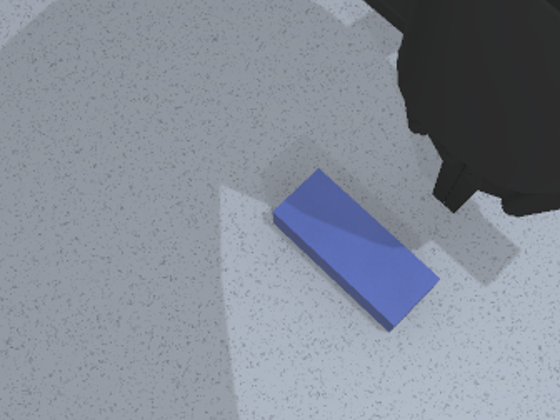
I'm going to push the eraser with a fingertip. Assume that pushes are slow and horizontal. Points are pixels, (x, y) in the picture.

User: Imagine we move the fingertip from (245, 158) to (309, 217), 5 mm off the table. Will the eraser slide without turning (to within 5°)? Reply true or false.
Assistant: true
